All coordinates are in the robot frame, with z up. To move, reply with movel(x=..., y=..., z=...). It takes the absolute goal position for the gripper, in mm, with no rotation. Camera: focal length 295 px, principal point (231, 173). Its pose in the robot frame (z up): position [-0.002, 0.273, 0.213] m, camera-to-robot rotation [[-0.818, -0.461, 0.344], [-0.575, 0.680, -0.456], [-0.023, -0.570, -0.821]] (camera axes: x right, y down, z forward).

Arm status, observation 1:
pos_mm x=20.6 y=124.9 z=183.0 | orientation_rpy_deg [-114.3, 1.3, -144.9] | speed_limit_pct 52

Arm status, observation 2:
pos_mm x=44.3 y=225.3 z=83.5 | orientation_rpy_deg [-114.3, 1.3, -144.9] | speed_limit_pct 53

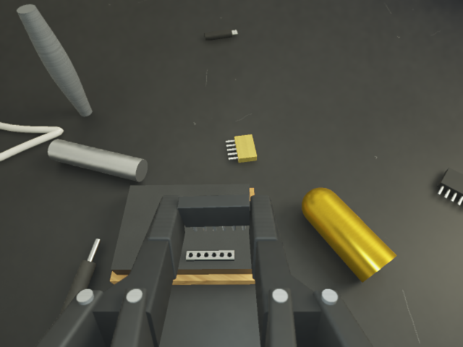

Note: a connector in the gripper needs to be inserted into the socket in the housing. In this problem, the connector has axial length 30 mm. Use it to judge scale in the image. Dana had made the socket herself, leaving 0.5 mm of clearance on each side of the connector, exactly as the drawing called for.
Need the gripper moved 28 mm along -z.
movel(x=44.3, y=225.3, z=55.5)
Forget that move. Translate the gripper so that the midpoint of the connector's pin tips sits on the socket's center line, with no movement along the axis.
movel(x=52.9, y=228.4, z=83.5)
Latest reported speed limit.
53%
